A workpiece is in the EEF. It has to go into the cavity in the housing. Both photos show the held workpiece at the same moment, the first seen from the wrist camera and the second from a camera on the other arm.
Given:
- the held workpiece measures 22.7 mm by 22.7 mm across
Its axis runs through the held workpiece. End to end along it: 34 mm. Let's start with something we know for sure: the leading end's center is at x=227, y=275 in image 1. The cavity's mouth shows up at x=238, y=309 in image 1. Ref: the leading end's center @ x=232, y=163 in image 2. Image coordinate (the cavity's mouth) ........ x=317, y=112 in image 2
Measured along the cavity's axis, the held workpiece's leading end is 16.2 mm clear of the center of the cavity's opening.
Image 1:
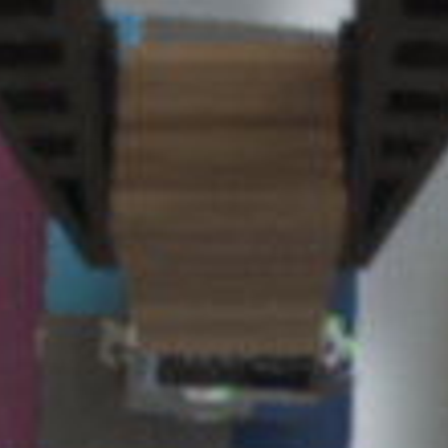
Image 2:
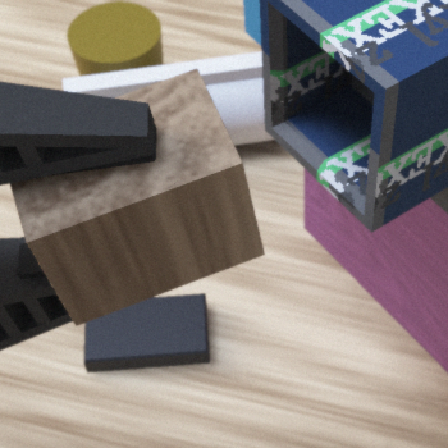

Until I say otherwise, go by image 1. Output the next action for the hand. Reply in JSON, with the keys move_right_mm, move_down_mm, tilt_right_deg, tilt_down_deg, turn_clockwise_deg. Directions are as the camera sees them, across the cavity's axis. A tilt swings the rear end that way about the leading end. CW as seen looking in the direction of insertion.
{"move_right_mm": 3.6, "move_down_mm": 2.2, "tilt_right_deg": 6, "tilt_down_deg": 16, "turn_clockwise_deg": 1}
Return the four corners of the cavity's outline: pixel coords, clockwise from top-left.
x=163, y=226, x=319, y=237, x=313, y=392, x=155, y=384
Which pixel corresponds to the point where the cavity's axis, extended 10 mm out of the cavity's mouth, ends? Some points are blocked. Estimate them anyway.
x=247, y=299
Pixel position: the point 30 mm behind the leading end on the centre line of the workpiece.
x=227, y=149
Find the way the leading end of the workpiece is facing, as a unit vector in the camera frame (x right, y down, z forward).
[-0.02, 0.32, 0.95]
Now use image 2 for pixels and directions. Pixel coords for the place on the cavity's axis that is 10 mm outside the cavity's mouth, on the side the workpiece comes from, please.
x=269, y=138
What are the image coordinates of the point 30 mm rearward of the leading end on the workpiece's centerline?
x=61, y=227
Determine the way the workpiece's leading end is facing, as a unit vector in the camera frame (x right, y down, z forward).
[0.93, -0.36, 0.07]
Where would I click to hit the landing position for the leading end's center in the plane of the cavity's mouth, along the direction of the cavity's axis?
x=309, y=121
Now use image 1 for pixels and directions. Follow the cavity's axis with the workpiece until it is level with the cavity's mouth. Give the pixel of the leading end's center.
x=214, y=293
